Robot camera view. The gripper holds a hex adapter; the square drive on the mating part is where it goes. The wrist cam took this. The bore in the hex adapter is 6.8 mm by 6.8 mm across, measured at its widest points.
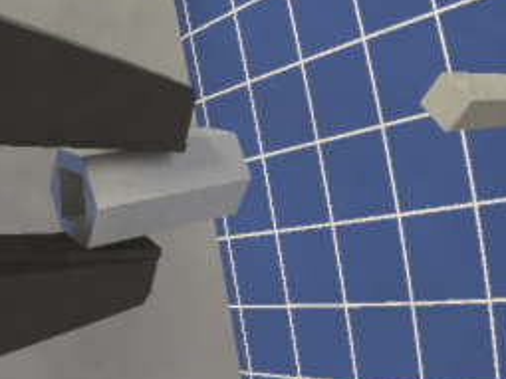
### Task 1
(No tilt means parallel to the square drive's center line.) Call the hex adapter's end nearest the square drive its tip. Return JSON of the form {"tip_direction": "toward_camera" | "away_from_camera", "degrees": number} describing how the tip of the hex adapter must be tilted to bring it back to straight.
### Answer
{"tip_direction": "away_from_camera", "degrees": 2}

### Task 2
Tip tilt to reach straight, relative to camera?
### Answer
2° away from the camera.

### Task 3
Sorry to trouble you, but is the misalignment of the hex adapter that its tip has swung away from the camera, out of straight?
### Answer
No

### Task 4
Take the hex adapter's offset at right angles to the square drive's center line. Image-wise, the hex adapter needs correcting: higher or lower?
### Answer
Higher

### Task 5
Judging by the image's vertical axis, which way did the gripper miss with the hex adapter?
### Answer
Down

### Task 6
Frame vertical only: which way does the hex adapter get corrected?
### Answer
Toward the top

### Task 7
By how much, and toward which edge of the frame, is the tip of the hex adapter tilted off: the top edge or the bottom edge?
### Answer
3° toward the top edge

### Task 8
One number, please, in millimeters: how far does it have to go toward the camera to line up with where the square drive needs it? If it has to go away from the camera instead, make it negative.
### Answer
+21 mm
